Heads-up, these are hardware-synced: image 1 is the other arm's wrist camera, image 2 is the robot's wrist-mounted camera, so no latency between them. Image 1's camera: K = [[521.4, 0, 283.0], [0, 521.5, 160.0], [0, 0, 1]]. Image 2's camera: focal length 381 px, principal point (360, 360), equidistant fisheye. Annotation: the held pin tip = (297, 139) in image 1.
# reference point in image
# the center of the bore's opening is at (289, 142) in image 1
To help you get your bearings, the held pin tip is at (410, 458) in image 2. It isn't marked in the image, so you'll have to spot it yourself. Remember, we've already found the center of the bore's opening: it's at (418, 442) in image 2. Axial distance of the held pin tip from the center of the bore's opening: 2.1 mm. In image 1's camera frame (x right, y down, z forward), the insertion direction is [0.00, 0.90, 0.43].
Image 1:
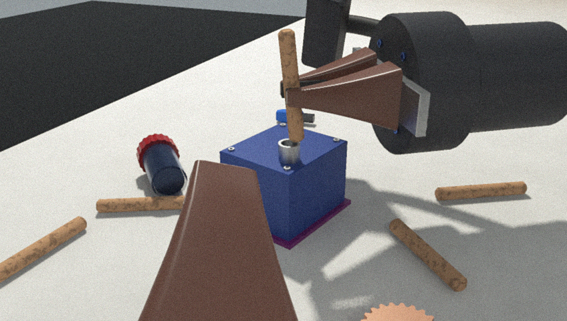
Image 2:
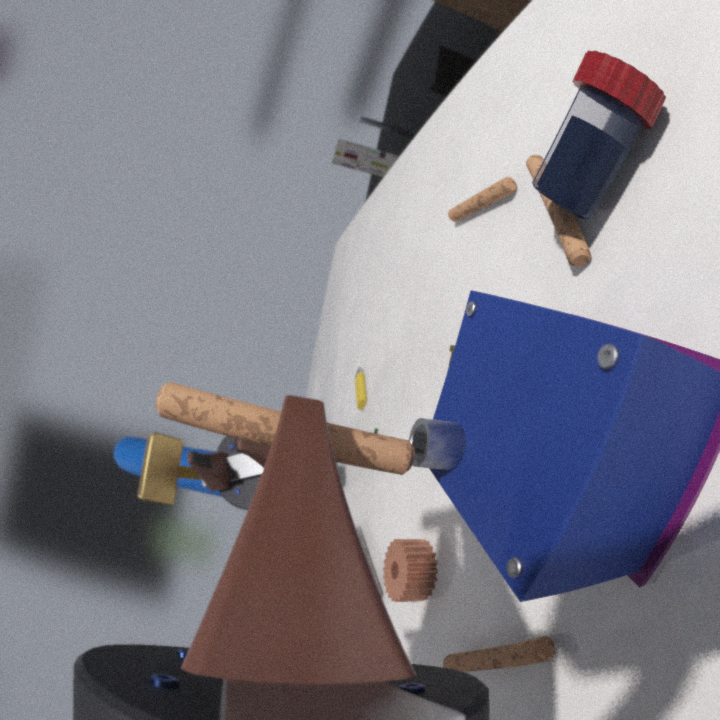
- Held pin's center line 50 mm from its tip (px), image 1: (289, 61)
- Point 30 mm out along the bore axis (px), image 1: (289, 96)
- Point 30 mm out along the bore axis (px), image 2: (309, 427)
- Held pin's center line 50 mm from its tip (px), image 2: (224, 415)
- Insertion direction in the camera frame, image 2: [0.95, 0.18, 0.24]
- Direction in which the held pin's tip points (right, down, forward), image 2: [0.96, 0.24, 0.14]
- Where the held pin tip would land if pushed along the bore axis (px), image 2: (417, 459)
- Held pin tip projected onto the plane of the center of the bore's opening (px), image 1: (296, 143)
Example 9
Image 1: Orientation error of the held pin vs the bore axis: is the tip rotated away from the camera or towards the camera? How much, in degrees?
Away, 4 deg
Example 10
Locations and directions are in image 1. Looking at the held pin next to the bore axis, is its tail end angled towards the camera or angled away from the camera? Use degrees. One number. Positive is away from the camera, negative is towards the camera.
-4
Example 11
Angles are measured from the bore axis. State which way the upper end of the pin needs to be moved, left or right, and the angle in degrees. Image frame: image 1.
Right, 6 degrees
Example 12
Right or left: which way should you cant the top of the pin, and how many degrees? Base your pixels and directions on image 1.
Right, 6 degrees
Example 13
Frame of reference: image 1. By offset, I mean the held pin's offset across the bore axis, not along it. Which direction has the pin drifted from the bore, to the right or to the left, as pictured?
It has drifted to the right.
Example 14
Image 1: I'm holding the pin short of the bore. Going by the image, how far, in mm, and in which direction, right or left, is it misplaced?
4.7 mm, right
